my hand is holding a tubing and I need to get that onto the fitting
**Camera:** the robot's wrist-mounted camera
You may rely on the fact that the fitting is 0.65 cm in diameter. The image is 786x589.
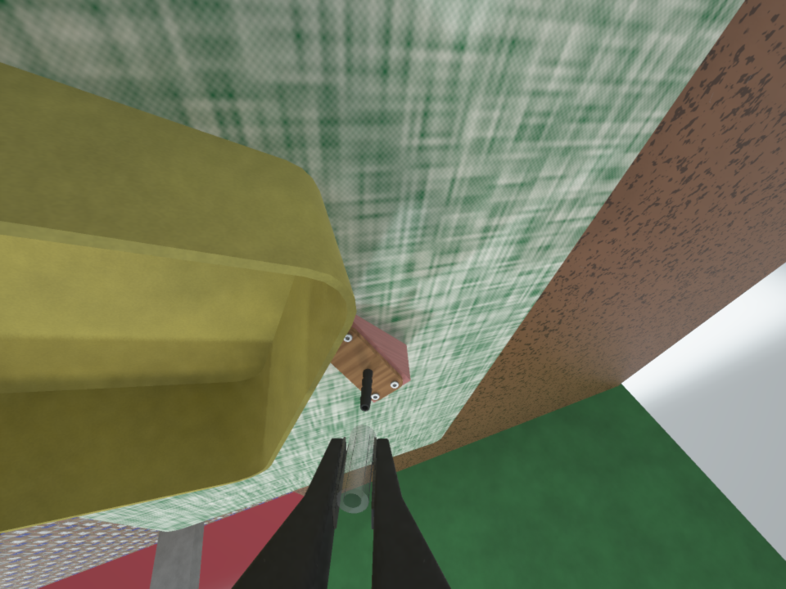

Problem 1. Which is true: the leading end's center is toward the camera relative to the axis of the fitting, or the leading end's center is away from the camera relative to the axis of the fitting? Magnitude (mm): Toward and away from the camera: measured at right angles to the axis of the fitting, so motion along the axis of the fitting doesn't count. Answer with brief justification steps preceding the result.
Leading end at [363, 435], fitting at [365, 407]
Gap along the axis ≈ 15.5 mm
Pushed straight on, it lands at [365, 410]
Its miss has a component of 2.6 px away from the camera
Scale that way ≈ 1.37 px/mm
Offset = 2.6 / 1.37 = 1.9 mm
=> 1.9 mm away
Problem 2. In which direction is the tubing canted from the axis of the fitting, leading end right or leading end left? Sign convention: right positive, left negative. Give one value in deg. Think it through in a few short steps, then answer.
Leading end at [363, 435]
30 mm back along its center line: [353, 492]
If it were straight, that would be at [357, 501]
The difference has a component of 4.8 px left
At about 2.56 px/mm, that's 4.8 / 2.56 = 1.9 mm
Its back end leans asin(1.9 / 30) = 4° that way, so its leading end points right
=> 4
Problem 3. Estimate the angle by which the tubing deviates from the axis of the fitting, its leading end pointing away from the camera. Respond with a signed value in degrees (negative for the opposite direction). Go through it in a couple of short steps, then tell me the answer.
Leading end at [363, 435]
30 mm back along its center line: [353, 492]
If it were straight, that would be at [357, 501]
The difference has a component of 7.3 px toward the camera
At about 1.57 px/mm, that's 7.3 / 1.57 = 4.6 mm
Its back end leans asin(4.6 / 30) = 9° that way, so its leading end points away from the camera
=> 9
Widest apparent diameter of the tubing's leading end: 25 px
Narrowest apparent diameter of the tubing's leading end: 21 px
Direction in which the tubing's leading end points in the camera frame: [0.05, -0.26, 0.96]
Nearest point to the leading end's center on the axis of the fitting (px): [363, 432]
